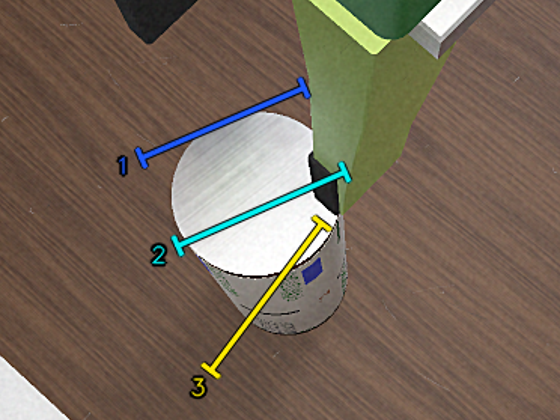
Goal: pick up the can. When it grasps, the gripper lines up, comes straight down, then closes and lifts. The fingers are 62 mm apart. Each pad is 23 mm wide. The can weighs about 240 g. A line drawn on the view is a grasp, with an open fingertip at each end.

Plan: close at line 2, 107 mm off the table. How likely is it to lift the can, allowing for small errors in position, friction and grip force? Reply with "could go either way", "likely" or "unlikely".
likely
